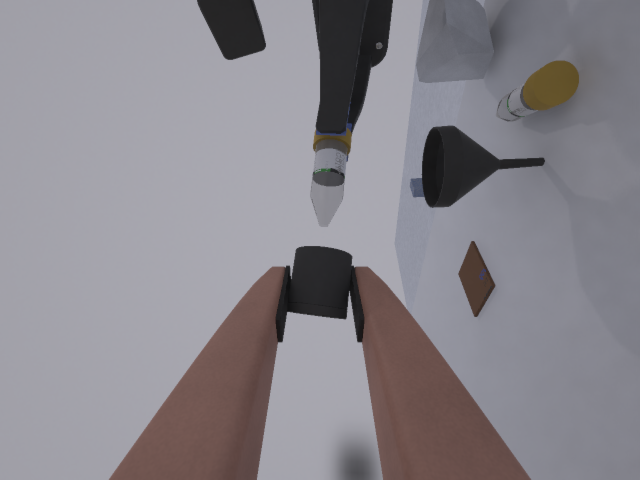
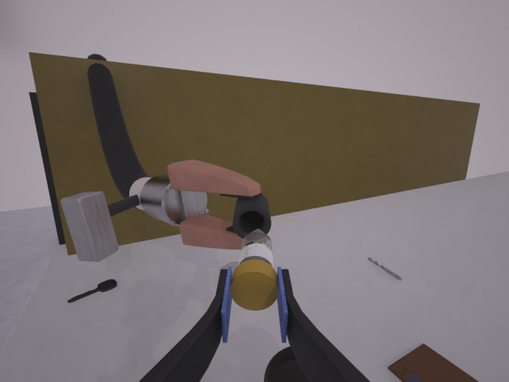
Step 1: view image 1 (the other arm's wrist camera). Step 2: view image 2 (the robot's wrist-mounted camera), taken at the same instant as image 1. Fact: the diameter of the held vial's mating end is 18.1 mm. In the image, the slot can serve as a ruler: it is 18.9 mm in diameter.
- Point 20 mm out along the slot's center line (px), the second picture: (251, 238)
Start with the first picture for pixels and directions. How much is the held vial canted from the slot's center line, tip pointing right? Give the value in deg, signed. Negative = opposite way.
1
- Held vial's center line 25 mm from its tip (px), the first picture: (328, 183)
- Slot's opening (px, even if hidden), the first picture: (323, 254)
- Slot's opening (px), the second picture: (251, 223)
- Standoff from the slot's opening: 16 mm
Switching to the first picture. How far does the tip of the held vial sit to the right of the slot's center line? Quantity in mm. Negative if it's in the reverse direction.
-2
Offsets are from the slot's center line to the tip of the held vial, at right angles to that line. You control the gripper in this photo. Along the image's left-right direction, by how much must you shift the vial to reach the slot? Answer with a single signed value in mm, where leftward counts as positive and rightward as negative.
-2 mm
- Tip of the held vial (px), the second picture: (258, 231)
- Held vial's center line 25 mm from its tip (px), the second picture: (256, 253)
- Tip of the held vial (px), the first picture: (323, 225)
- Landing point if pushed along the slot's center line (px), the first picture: (319, 255)
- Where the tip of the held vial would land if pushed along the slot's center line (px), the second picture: (257, 220)
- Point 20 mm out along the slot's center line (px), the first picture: (328, 217)
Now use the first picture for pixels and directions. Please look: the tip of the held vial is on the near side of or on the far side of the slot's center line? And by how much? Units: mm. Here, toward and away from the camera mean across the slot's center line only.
5 mm to the far side
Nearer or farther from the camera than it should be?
farther
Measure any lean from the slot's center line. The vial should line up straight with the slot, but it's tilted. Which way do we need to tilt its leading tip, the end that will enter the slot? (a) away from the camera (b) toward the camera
b
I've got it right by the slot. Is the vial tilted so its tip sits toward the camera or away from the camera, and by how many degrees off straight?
Tip away from the camera, 3°
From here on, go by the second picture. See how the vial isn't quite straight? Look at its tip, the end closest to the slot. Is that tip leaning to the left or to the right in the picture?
Right
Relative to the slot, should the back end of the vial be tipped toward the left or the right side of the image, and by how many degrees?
Toward the right side, 3 degrees
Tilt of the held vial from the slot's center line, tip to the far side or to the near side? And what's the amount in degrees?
1° to the far side
